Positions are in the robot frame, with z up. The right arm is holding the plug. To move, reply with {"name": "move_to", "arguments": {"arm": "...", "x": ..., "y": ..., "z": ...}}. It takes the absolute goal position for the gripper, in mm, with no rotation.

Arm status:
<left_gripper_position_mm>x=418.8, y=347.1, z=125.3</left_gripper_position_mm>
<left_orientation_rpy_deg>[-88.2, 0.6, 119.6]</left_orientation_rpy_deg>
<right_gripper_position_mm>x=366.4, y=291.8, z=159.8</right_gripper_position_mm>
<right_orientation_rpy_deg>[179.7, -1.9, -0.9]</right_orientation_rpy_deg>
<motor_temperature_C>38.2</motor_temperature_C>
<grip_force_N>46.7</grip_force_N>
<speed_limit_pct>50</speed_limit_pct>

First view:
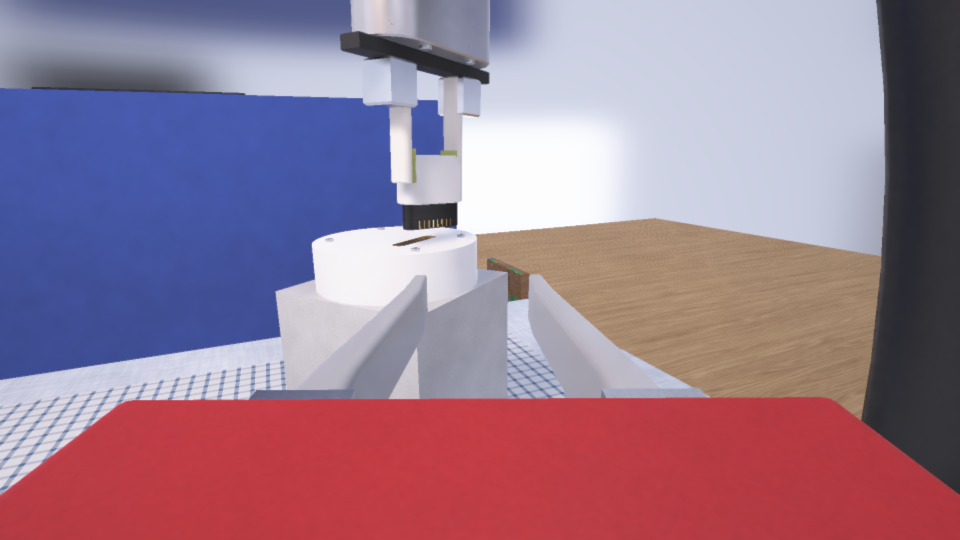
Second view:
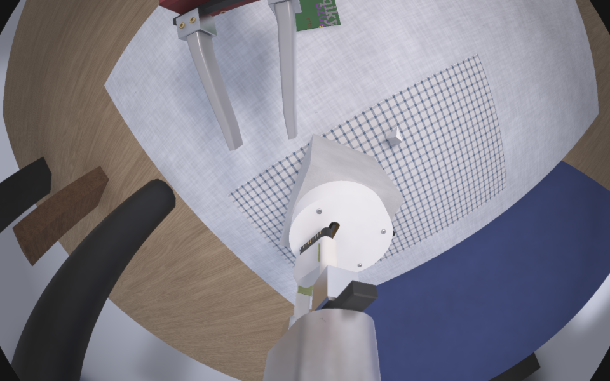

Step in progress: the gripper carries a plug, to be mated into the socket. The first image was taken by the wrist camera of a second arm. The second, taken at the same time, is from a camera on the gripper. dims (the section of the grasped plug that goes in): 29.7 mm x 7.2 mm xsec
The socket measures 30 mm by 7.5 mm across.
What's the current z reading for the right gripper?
159.8
